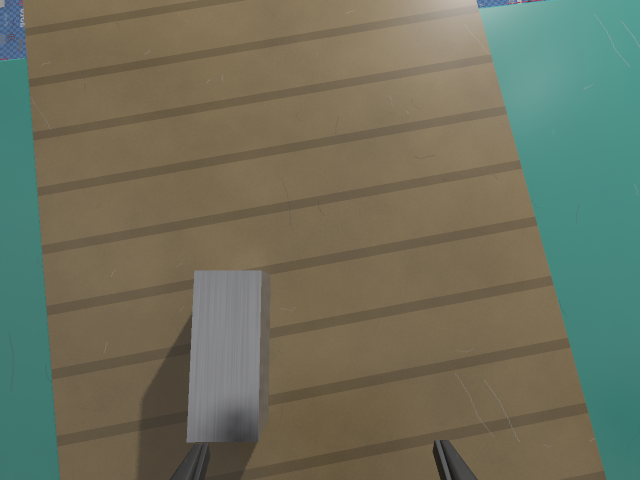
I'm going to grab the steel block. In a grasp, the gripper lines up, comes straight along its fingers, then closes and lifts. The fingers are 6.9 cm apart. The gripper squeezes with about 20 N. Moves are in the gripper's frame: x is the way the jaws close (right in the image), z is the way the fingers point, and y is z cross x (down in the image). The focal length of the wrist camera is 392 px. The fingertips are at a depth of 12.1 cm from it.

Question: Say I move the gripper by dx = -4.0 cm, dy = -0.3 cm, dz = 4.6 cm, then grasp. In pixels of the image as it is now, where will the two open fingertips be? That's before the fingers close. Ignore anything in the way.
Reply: [139, 342] and [307, 339]

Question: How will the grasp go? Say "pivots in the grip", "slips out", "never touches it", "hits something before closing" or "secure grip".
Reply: secure grip

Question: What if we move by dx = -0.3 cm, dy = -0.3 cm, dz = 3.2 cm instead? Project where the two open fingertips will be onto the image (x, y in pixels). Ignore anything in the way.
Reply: [220, 364] and [402, 361]

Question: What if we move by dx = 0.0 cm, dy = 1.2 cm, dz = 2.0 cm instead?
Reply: [227, 420] and [414, 417]

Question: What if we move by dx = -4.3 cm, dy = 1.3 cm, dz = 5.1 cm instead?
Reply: [143, 363] and [300, 361]

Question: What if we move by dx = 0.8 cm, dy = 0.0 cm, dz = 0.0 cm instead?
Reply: [234, 448] and [458, 444]
